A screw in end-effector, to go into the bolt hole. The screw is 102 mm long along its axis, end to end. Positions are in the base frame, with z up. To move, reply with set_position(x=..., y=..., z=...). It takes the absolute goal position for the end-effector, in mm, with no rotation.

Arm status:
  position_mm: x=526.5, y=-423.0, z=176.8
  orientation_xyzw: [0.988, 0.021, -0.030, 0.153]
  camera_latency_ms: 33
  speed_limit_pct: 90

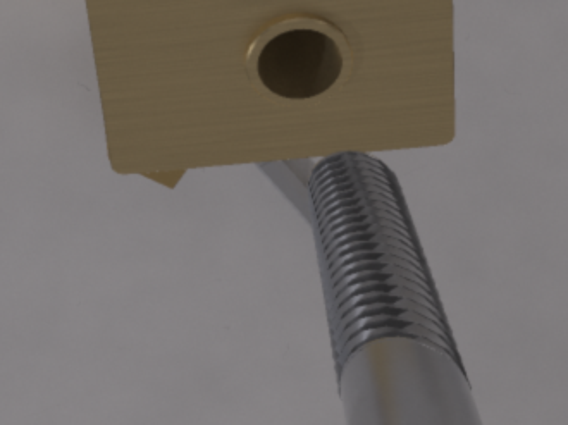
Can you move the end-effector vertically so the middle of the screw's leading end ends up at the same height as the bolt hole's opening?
set_position(x=526.5, y=-423.0, z=140.6)

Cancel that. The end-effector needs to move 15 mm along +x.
set_position(x=541.5, y=-423.0, z=176.8)
